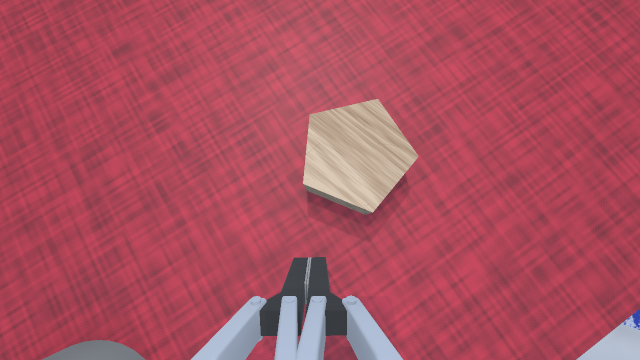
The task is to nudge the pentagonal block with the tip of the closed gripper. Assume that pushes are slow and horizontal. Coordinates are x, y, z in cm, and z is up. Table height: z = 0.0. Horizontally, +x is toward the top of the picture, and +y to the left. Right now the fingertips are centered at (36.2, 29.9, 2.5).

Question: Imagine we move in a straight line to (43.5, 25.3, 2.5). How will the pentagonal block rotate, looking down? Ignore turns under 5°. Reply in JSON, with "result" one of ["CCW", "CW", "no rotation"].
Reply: {"result": "CCW"}

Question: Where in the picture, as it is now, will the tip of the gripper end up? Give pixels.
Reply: (377, 155)

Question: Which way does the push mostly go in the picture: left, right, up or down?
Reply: up
